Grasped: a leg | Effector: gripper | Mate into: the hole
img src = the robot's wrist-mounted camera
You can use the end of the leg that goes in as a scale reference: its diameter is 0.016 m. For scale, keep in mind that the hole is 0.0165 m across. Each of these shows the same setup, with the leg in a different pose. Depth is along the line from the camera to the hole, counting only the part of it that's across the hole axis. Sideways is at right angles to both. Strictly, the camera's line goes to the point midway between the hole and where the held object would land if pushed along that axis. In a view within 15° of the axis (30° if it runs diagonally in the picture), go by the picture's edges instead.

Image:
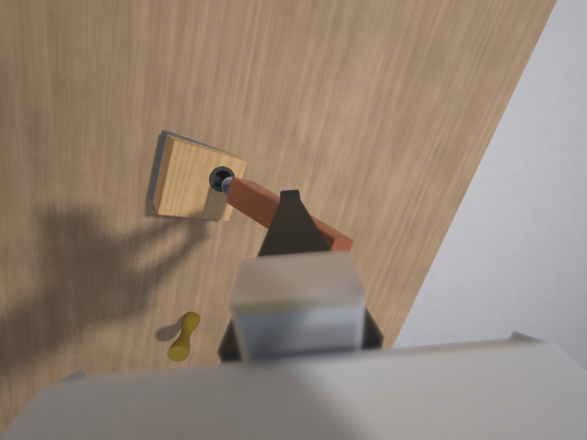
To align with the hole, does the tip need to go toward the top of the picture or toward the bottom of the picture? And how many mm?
Down, 0.2 mm
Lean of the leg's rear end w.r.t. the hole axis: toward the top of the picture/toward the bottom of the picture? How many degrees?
Up, 5°
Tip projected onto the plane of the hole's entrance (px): [222, 179]
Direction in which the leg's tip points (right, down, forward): [-0.59, -0.33, 0.74]

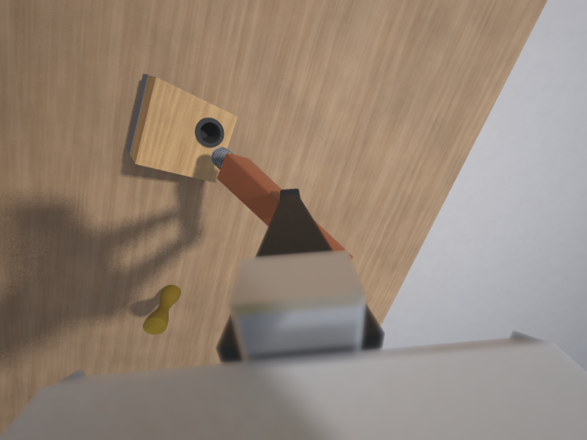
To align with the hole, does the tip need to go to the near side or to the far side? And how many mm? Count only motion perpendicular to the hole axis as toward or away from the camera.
Near side, 5.2 mm
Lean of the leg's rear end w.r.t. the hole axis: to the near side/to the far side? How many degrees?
Far side, 7°
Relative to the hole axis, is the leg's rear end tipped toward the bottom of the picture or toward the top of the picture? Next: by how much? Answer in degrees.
Down, 6°
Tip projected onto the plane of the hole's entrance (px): [209, 148]
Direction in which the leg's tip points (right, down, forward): [-0.62, -0.56, 0.55]

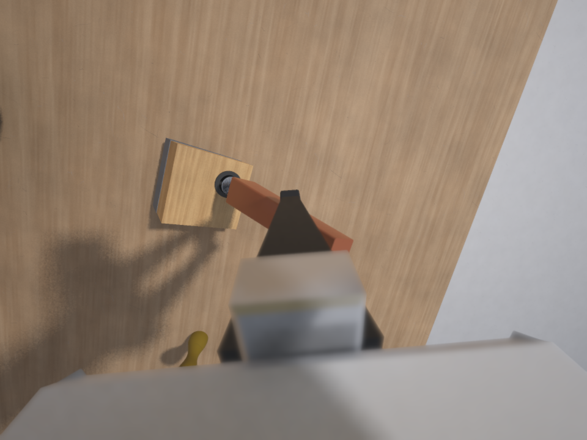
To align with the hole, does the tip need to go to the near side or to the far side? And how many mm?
0.0 mm
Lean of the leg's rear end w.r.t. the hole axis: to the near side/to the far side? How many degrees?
0°
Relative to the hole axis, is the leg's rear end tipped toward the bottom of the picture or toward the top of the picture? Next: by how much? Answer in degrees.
0°
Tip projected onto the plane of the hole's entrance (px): [228, 184]
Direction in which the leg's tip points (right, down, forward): [-0.59, -0.33, 0.74]

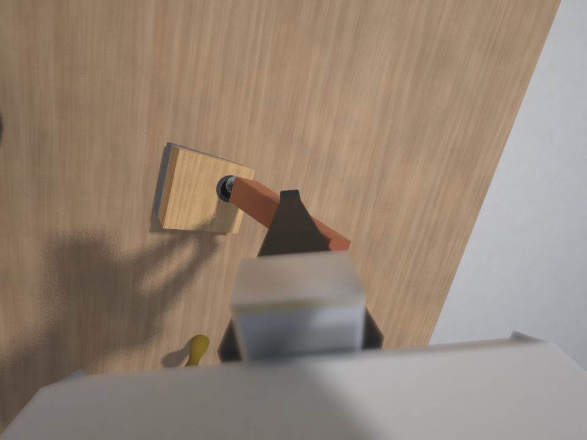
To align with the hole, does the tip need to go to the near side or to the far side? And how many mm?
Near side, 0.9 mm
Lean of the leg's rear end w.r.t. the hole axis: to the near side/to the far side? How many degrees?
Near side, 2°
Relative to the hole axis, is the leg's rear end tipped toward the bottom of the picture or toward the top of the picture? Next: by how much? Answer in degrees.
Down, 2°
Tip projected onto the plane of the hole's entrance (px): [234, 184]
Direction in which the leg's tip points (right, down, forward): [-0.55, -0.34, 0.76]

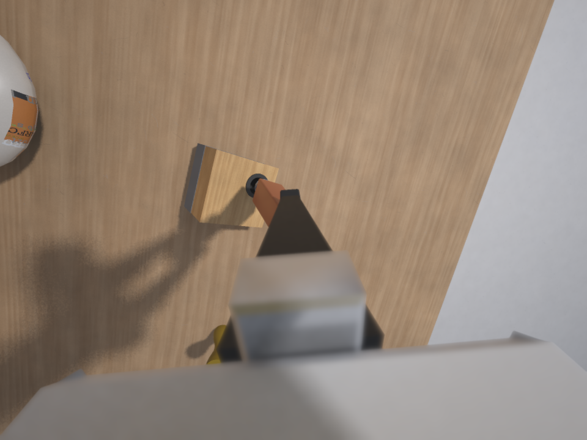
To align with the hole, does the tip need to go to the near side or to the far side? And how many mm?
Near side, 1.3 mm
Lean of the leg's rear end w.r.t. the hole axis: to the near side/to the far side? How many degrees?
Near side, 20°
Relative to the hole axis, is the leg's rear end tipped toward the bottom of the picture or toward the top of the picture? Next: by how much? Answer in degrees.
Down, 8°
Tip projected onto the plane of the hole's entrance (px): [259, 185]
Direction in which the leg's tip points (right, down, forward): [-0.28, -0.34, 0.90]

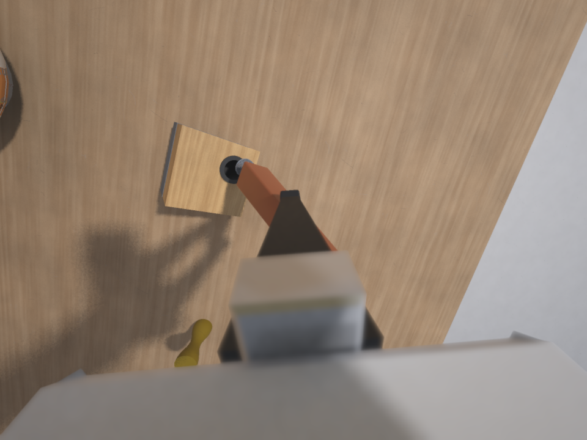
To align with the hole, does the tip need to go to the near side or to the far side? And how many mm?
Near side, 6.0 mm
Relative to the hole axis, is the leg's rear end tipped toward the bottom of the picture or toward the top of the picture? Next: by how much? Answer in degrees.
Down, 10°
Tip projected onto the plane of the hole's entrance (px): [244, 167]
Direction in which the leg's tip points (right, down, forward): [-0.44, -0.50, 0.74]
